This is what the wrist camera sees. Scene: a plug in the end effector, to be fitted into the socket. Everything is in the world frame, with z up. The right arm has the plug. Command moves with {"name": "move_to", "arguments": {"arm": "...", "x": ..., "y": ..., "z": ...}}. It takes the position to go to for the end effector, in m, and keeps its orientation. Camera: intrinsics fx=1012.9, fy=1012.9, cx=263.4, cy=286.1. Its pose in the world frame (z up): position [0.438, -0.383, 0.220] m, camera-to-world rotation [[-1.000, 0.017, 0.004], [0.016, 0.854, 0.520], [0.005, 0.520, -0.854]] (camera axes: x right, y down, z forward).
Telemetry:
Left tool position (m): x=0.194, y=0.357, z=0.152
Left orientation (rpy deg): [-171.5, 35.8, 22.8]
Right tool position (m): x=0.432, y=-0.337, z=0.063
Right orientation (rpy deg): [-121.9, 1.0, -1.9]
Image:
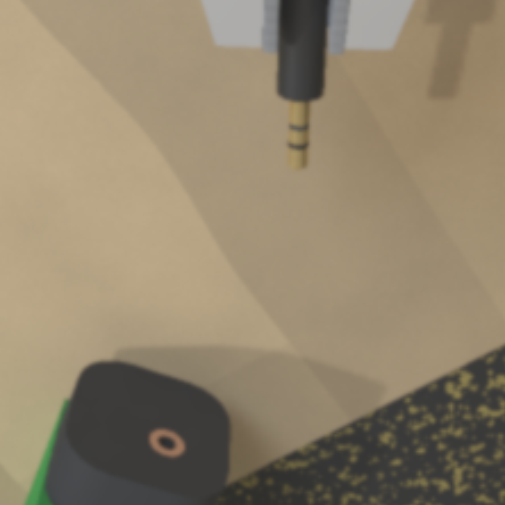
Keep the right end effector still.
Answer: {"name": "move_to", "arguments": {"arm": "right", "x": 0.432, "y": -0.337, "z": 0.063}}
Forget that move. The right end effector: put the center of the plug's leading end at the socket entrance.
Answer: {"name": "move_to", "arguments": {"arm": "right", "x": 0.459, "y": -0.275, "z": 0.061}}
